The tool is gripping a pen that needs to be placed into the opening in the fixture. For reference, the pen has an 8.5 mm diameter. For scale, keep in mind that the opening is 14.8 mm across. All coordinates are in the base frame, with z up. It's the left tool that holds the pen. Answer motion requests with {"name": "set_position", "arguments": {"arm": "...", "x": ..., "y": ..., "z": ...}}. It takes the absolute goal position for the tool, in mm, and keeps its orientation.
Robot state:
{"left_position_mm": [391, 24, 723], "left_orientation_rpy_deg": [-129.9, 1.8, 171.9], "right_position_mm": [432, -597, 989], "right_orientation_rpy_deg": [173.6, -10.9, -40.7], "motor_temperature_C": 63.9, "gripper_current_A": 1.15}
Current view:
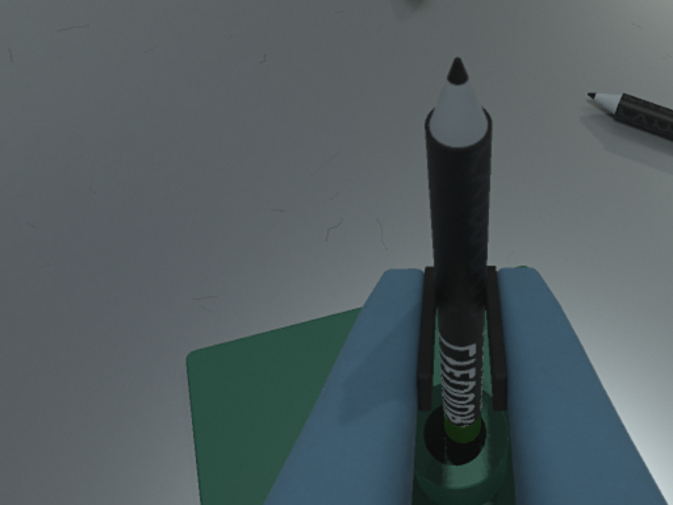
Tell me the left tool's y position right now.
24 mm

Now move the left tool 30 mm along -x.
{"name": "set_position", "arguments": {"arm": "left", "x": 361, "y": 24, "z": 723}}
